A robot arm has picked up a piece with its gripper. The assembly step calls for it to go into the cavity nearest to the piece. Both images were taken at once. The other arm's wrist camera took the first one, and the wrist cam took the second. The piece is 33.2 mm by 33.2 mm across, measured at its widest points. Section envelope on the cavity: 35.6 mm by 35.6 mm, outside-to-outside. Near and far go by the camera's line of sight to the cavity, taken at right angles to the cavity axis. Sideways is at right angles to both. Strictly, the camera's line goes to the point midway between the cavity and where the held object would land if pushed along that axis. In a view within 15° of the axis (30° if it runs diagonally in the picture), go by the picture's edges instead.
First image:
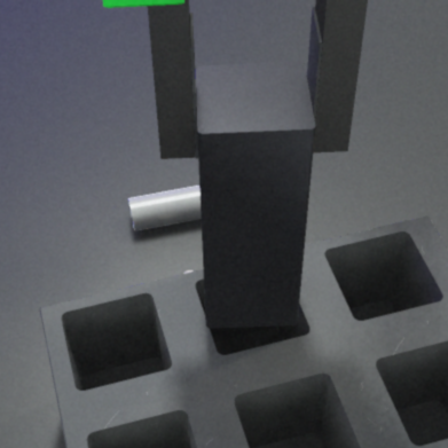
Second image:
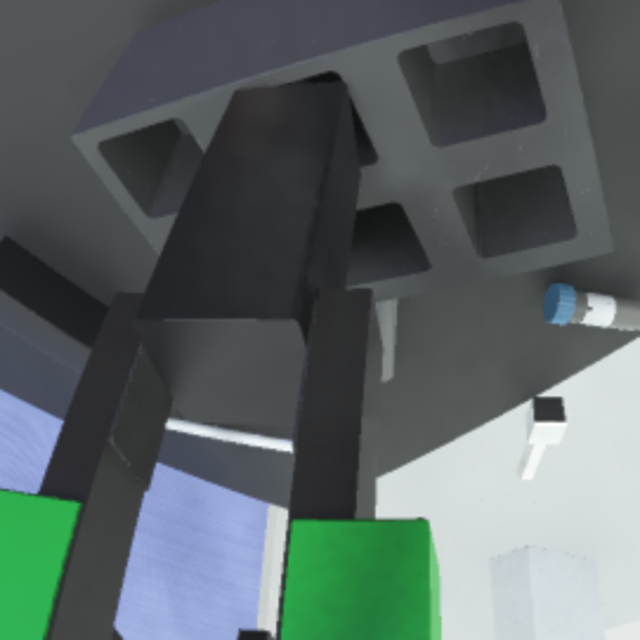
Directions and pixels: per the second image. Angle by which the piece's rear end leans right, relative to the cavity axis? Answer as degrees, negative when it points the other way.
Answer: -2
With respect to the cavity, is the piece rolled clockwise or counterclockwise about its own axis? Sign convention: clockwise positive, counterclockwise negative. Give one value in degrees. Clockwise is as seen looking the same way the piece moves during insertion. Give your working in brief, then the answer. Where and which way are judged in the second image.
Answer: Across its leading end, its midline runs from [244, 138] to [354, 132]
Matched to the cavity, that would run from [248, 149] to [351, 120]
So it's rolled about 14° clockwise
Answer: 14
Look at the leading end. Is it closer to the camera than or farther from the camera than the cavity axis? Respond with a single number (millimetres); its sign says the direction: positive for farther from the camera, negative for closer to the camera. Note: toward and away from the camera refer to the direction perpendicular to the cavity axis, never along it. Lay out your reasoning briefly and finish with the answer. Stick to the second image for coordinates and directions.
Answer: The second image: leading end at [298, 135], cavity at [305, 132]
The first image: leading end at [249, 292], cavity at [251, 306]
Let g be the gap along the axis, d the offset away from the second image's camera, and s the offset to the right in the second image
s ≈ -1.7 mm
In the second image it looks 1.3 mm out along the axis: 0.63 g + 0.78 d + 0.01 s = 1.3
In the first image it looks 5.3 mm out along the axis: 0.57 g - 0.78 d - 0.24 s = 5.3
Solving: g = 5.2 mm, d = -2.5 mm
Answer: -2.5
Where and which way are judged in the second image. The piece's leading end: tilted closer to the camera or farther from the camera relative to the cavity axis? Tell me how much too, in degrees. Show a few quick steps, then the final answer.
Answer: If it were straight, the piece would be seen about 39° from end-on
It's seen about 34° from end-on
Its rear end leans 39 - 34 = 5° closer to the camera, so its leading end points farther from the camera
Answer: farther, 5°
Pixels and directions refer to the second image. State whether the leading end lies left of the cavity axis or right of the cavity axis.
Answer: left
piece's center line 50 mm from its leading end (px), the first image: [251, 190]
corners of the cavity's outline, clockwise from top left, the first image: [193, 281], [281, 260], [312, 333], [218, 357]
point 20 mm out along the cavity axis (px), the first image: [252, 274]
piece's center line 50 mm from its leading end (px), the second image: [265, 252]
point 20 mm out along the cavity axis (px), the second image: [294, 177]
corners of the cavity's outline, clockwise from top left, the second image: [227, 101], [337, 68], [381, 162], [278, 187]
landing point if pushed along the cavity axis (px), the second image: [301, 124]
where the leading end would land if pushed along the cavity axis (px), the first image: [249, 300]
